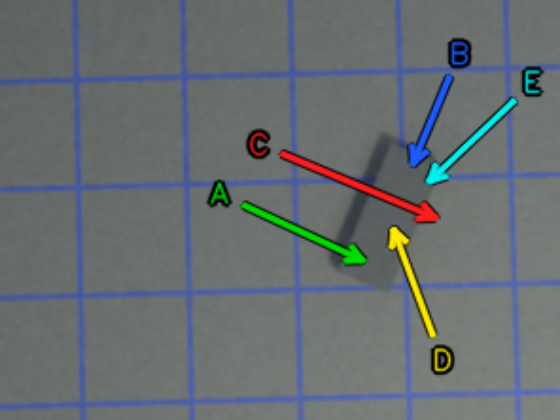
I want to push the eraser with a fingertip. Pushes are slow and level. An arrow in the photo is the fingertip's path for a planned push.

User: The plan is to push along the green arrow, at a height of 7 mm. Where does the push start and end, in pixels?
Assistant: From [244, 205] to [362, 260]

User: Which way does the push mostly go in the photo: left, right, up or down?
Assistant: right

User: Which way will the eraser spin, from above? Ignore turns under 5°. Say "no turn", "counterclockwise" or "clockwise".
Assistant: counterclockwise
